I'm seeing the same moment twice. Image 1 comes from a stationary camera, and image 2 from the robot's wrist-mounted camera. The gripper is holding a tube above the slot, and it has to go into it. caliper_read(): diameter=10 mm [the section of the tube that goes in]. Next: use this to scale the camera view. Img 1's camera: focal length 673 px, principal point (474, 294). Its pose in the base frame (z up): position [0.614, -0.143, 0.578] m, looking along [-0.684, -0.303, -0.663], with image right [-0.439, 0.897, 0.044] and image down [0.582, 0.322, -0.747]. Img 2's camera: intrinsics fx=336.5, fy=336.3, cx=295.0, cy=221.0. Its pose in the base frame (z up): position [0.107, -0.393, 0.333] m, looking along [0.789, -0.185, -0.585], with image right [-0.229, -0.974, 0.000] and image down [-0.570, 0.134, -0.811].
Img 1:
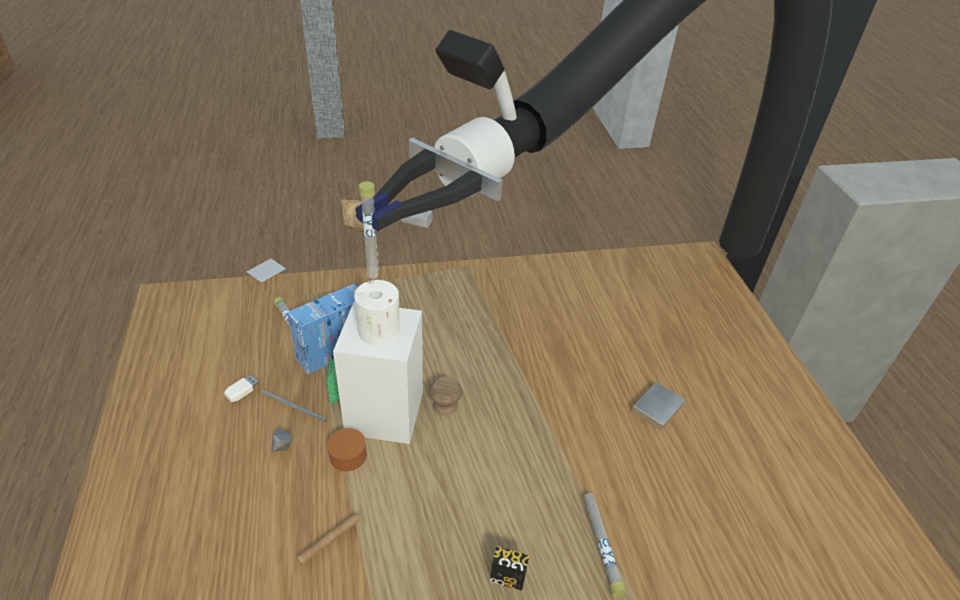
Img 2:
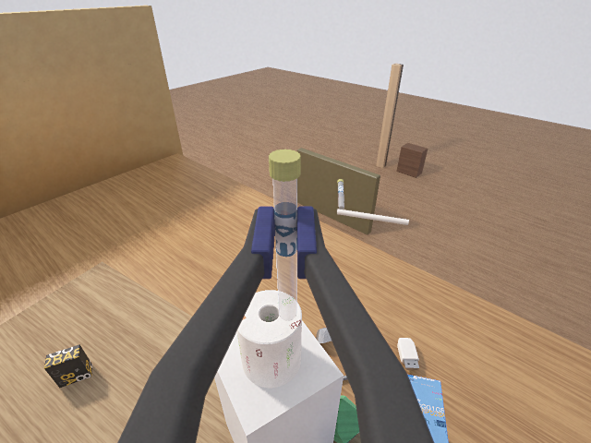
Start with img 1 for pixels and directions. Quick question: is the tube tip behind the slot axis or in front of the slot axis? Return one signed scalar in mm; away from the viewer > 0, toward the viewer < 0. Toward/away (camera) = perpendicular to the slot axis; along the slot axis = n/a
14.4
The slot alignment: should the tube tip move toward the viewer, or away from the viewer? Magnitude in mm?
14.4 mm toward
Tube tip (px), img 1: (373, 275)
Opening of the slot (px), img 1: (375, 294)
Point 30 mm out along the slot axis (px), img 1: (373, 268)
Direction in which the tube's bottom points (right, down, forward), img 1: [-0.04, 0.75, 0.66]
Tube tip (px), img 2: (287, 314)
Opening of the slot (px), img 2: (269, 313)
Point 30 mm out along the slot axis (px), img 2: (266, 277)
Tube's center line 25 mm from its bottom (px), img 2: (287, 282)
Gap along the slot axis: 10.1 mm
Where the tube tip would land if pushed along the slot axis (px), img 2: (288, 325)
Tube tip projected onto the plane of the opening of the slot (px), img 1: (373, 283)
